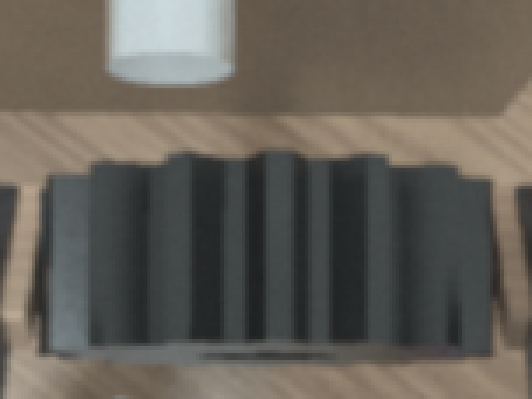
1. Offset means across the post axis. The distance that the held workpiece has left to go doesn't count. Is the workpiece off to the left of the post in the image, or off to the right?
It's off to the right.

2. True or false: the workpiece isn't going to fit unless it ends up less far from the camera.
True

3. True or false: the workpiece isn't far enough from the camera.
False

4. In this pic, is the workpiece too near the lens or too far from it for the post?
Too far
